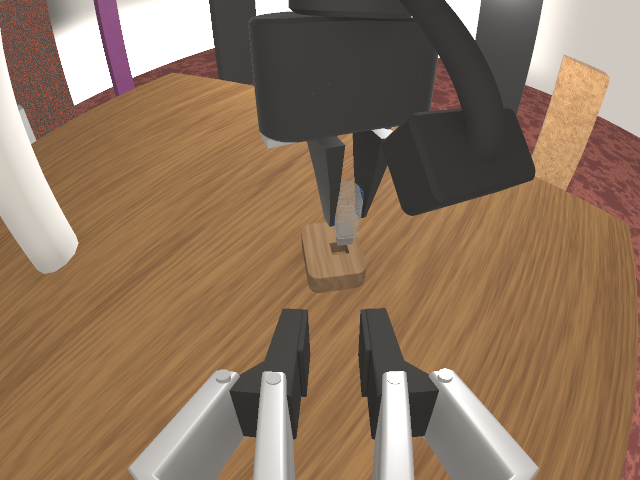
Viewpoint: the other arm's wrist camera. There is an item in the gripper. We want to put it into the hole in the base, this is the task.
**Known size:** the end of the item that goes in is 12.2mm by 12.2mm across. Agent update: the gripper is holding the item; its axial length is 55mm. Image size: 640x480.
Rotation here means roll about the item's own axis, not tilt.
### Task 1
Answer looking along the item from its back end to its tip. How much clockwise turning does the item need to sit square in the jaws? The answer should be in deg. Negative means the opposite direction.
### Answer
-15

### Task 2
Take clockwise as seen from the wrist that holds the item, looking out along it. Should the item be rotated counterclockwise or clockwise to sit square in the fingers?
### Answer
Counterclockwise
